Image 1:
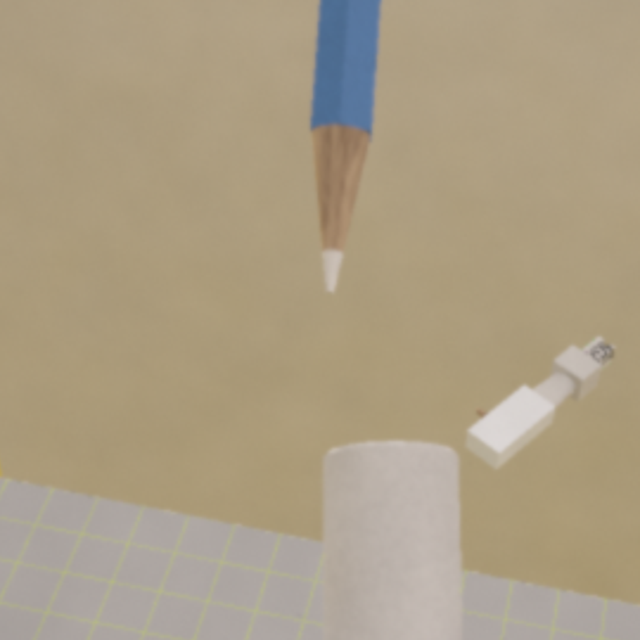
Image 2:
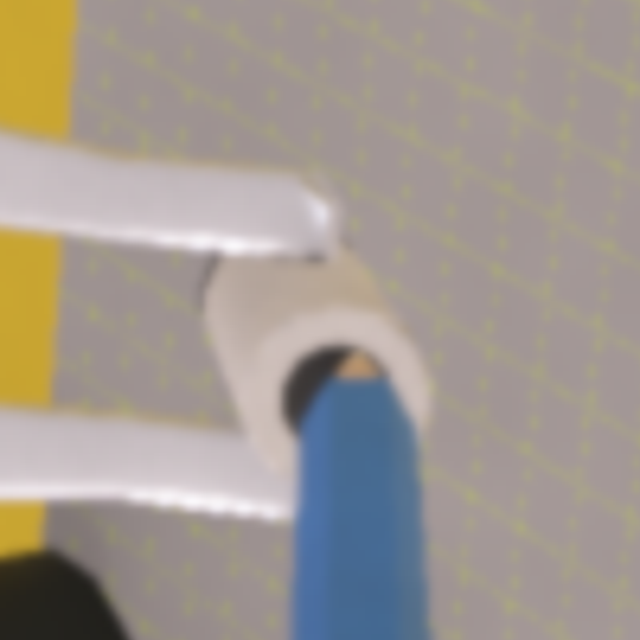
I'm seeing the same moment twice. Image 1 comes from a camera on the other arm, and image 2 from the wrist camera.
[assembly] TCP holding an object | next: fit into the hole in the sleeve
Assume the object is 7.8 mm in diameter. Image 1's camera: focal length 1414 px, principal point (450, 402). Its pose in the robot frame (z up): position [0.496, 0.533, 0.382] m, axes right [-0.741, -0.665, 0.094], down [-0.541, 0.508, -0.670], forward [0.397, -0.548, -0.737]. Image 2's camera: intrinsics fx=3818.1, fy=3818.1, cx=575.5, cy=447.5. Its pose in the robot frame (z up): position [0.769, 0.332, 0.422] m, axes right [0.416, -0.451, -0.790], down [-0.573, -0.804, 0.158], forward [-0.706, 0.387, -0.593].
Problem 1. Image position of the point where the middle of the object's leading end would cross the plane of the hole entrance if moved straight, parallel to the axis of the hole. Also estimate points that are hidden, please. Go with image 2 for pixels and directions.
(333, 315)
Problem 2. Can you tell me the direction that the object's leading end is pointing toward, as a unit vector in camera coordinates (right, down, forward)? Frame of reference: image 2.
[-0.06, -0.27, 0.96]
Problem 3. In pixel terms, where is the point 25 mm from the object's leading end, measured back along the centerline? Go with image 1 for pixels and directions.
(345, 77)
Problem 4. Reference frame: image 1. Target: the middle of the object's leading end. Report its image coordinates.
(329, 292)
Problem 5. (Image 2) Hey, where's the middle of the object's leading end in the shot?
(358, 358)
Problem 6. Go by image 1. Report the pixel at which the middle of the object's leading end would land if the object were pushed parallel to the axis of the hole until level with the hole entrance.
(330, 454)
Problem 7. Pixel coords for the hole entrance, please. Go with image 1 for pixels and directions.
(390, 454)
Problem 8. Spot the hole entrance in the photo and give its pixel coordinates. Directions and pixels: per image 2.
(338, 400)
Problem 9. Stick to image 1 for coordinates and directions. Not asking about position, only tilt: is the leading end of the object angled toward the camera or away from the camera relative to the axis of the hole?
Away
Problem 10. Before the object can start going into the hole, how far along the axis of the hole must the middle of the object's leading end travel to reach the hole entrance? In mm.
18.3 mm
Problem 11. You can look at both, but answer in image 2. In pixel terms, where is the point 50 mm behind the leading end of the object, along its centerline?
(360, 572)
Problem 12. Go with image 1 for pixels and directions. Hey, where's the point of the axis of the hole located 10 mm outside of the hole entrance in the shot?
(389, 365)
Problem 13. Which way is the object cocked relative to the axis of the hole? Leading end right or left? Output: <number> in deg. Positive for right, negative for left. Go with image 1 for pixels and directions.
-4
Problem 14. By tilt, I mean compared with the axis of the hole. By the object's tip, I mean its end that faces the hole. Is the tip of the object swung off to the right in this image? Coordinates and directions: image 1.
No.
